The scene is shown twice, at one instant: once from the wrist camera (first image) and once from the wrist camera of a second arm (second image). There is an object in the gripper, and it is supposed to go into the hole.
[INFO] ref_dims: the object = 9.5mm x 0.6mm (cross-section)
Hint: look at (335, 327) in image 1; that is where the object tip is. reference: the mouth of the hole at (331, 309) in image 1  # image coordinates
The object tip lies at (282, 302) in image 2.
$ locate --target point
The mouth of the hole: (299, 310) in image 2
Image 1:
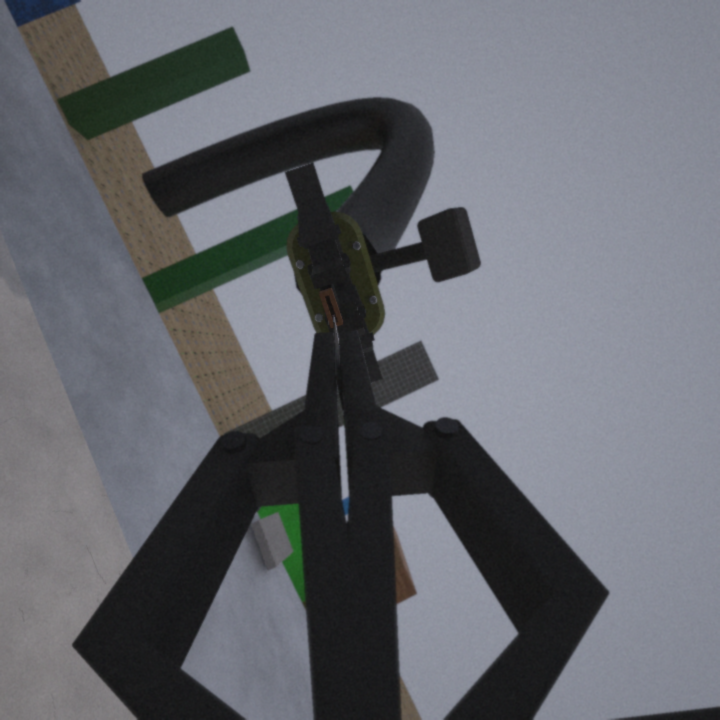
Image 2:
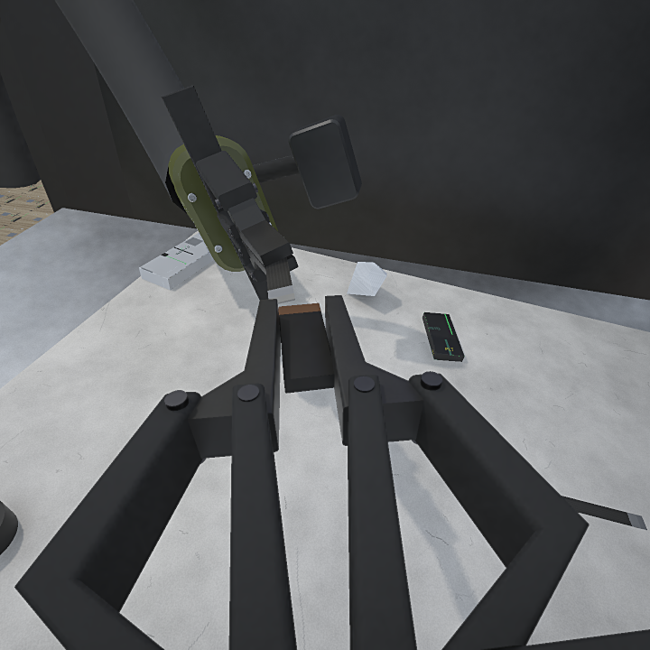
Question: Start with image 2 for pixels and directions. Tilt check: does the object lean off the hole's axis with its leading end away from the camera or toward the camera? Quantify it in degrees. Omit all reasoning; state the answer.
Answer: 0.5° toward
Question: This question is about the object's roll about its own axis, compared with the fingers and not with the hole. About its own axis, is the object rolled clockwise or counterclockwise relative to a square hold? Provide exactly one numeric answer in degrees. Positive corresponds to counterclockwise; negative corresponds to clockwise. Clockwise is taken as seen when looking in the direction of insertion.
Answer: 7.2
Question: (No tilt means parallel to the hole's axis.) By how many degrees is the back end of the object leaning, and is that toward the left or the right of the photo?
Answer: 1.6°, toward the left.
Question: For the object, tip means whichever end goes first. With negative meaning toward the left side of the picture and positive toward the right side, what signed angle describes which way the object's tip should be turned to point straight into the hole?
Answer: -1.6°
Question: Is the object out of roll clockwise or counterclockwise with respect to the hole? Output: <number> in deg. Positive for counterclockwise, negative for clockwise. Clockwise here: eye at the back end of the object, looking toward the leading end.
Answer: -8.2
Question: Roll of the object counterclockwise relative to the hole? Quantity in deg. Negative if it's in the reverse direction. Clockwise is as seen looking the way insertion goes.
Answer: -8.2
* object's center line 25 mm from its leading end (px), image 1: (337, 348)
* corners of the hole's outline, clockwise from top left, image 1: (324, 296), (328, 295), (337, 321), (333, 322)
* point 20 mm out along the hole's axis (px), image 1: (331, 321)
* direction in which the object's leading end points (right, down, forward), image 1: [-0.08, -0.34, 0.94]
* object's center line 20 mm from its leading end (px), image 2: (278, 276)
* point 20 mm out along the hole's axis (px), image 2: (294, 282)
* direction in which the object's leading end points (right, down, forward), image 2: [0.18, 0.57, -0.80]
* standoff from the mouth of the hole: 6.7 mm
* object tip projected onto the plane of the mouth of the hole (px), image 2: (283, 312)
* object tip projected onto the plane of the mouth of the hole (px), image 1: (335, 323)
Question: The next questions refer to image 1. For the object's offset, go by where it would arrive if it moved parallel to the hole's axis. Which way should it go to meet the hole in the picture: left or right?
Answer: Left
